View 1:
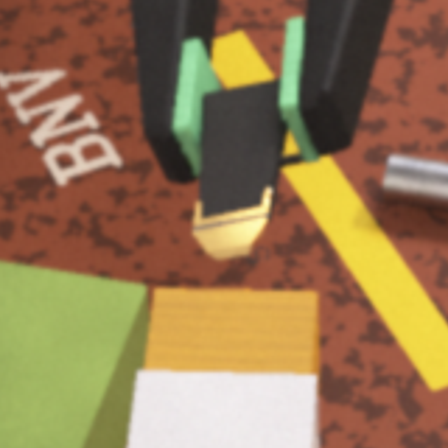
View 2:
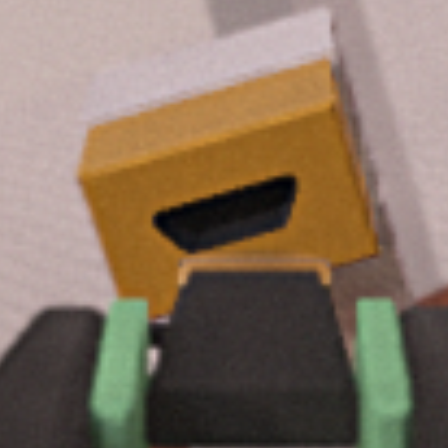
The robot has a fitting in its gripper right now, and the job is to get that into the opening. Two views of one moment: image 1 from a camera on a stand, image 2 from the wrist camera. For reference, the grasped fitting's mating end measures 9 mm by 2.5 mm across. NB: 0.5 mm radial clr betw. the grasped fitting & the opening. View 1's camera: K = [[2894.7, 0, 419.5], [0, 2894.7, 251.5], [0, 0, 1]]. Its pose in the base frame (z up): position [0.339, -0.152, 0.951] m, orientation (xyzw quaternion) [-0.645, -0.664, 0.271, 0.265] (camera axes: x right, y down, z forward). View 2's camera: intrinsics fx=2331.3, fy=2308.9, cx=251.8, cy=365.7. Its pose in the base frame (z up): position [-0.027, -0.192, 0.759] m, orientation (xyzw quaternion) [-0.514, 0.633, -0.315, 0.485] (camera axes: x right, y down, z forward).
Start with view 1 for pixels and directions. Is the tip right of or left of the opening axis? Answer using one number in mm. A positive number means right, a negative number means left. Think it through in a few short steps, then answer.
Tip at (231, 252), opening at (238, 322)
Gap along the axis ≈ 11.1 mm
Pushed straight in, it lands at (223, 323)
Its miss has a component of 14.9 px left
Scale that way ≈ 9.07 px/mm
Offset = 14.9 / 9.07 = 1.6 mm
Final answer: -1.6

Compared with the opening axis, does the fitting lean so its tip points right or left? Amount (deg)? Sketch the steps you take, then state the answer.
Tip at (231, 252)
20 mm back along its center line: (244, 131)
If it were straight, that would be at (243, 131)
The difference has a component of 1.1 px right
At about 8.49 px/mm, that's 1.1 / 8.49 = 0.1 mm
Its back end leans asin(0.1 / 20) = 0° that way
Final answer: 0 deg

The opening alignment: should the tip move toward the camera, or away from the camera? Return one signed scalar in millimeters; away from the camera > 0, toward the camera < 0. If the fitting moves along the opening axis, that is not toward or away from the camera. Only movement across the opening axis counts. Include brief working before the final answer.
View 1: tip at (231, 252), opening at (238, 322)
View 2: tip at (254, 262), opening at (229, 217)
Let g be the gap along the axis, d the offset away from view 1's camera, and s the offset to the right in view 1
s ≈ -1.6 mm
In view 1 it looks 7.9 mm out along the axis: 0.73 g - 0.68 d = 7.9
In view 2 it looks 2.8 mm out along the axis: 0.28 g + 0.87 d + 0.41 s = 2.8
Solving: g = 11.2 mm, d = 0.4 mm
Final answer: -0.4

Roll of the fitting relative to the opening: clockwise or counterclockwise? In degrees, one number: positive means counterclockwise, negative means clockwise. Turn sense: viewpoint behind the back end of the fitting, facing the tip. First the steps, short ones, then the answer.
Across its tip, its midline runs from (209, 256) to (252, 248)
Matched to the opening, that would run from (208, 251) to (253, 252)
So it's rolled about 17° clockwise
Final answer: -17
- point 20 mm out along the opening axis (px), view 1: (251, 196)
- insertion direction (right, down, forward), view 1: [-0.03, 0.71, -0.70]
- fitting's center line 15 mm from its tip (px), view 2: (253, 344)
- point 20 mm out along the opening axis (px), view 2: (226, 314)
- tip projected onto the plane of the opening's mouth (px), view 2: (254, 212)

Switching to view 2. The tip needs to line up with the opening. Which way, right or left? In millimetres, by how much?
1.6 mm left
